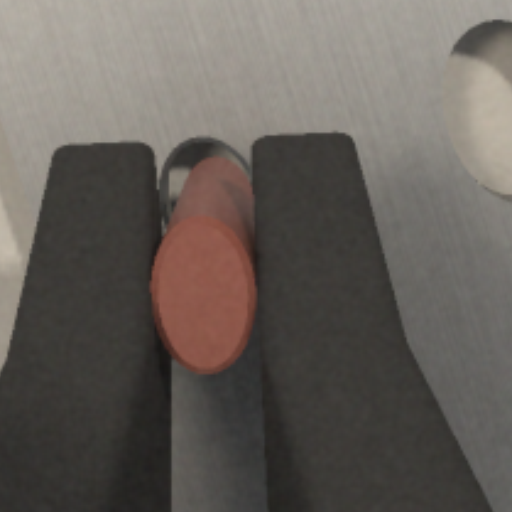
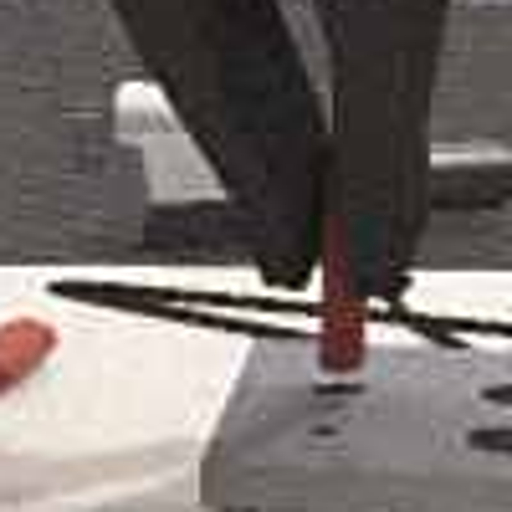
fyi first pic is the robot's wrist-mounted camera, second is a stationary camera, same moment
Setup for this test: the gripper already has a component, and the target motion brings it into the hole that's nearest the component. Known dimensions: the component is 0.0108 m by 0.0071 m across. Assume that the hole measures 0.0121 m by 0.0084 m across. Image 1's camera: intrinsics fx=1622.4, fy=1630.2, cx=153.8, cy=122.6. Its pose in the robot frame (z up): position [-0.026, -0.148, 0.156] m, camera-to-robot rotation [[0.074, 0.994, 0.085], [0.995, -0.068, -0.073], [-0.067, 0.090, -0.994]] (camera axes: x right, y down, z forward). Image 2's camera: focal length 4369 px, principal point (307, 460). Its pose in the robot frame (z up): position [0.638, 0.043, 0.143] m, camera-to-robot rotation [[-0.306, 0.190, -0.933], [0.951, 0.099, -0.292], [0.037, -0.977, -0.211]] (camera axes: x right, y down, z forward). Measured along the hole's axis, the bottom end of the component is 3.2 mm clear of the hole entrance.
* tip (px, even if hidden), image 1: (218, 216)
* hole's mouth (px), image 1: (212, 207)
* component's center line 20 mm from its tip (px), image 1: (211, 254)
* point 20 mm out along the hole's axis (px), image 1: (204, 242)
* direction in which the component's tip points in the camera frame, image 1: [0.07, -0.09, 0.99]
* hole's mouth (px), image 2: (338, 386)
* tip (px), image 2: (341, 367)
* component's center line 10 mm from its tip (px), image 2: (344, 304)
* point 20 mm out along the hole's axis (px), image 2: (343, 260)
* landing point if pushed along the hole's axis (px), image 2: (340, 387)
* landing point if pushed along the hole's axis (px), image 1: (219, 211)
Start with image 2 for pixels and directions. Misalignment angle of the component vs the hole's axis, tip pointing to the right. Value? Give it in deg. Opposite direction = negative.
0.0
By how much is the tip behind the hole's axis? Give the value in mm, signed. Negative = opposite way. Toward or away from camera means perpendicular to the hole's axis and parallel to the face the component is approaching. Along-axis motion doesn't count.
-1
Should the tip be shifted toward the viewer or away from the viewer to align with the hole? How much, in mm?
1 mm away
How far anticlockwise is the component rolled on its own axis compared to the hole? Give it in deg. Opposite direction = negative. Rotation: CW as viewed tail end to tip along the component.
-15.2
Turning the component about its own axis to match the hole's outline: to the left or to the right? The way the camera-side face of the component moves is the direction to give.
right
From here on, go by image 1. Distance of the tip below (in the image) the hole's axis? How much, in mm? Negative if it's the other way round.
0
